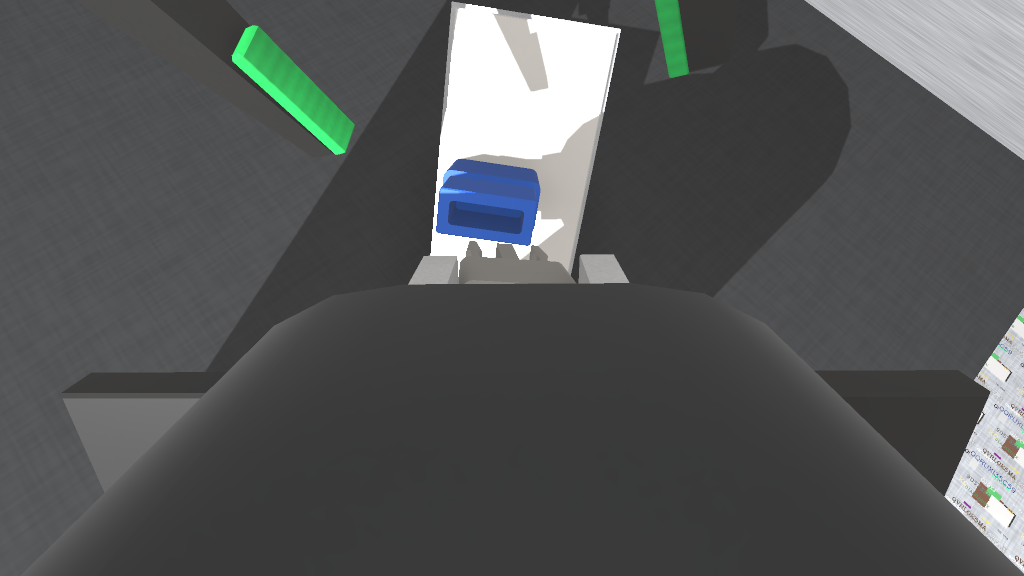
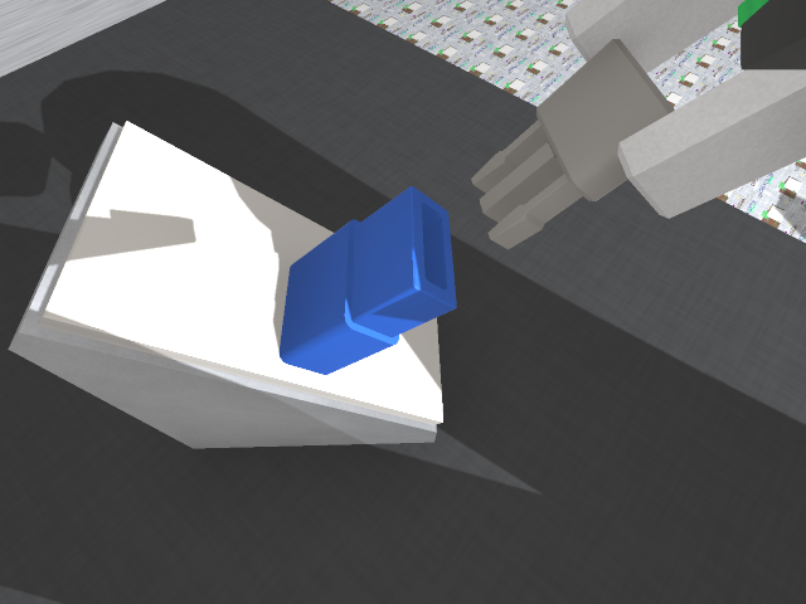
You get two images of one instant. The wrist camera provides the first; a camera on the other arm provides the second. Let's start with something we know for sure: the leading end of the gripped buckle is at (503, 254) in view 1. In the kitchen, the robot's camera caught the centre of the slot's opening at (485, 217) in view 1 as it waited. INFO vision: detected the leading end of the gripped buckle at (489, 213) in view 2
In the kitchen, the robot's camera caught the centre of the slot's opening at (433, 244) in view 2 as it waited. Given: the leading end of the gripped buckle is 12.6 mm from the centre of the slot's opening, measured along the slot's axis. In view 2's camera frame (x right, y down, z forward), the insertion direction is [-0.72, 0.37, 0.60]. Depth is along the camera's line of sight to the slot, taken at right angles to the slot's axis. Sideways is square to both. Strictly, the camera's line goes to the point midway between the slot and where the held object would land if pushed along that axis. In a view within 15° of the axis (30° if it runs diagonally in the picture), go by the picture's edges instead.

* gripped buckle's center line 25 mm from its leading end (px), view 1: (512, 280)
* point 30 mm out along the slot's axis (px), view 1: (478, 245)
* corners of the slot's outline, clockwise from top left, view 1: (449, 200), (524, 210), (521, 234), (447, 224)
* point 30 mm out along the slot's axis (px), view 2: (539, 182)
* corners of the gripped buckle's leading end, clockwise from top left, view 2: (470, 178), (488, 190), (509, 250), (490, 239)
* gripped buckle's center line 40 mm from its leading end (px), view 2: (639, 93)
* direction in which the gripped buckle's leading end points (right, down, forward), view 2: [-0.66, 0.49, 0.57]
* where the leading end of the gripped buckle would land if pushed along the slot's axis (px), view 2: (451, 235)
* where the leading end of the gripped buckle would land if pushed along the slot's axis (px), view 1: (504, 242)

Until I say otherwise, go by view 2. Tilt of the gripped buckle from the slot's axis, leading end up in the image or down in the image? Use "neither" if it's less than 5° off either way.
down

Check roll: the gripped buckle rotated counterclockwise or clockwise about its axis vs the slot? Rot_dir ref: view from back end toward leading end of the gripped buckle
counterclockwise

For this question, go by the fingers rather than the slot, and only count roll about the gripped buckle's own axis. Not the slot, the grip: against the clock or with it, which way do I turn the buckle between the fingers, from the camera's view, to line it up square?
against

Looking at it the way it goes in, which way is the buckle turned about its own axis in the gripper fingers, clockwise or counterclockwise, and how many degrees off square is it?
6° clockwise

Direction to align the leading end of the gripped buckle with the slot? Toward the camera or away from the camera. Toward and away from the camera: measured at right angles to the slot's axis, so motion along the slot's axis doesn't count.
toward

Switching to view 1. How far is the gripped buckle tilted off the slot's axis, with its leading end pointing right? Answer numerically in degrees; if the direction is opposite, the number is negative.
-7

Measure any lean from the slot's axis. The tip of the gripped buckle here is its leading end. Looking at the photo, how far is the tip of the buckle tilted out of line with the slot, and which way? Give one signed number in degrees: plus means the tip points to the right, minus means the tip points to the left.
-7°
